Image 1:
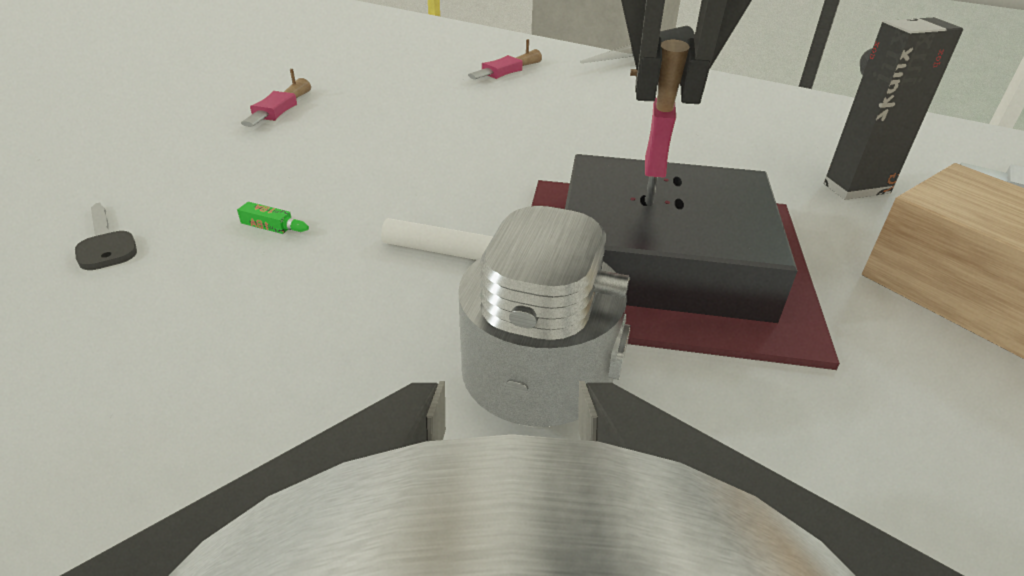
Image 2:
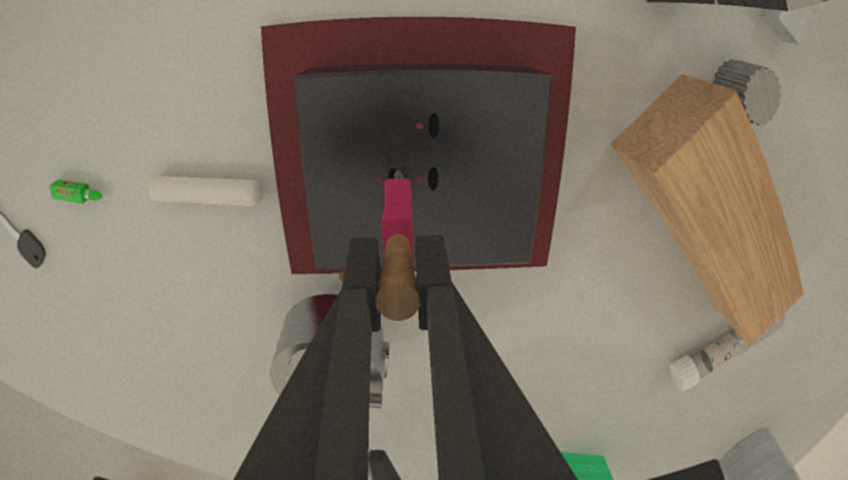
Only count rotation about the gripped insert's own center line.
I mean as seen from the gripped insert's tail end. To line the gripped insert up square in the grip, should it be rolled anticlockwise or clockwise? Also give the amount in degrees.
0°
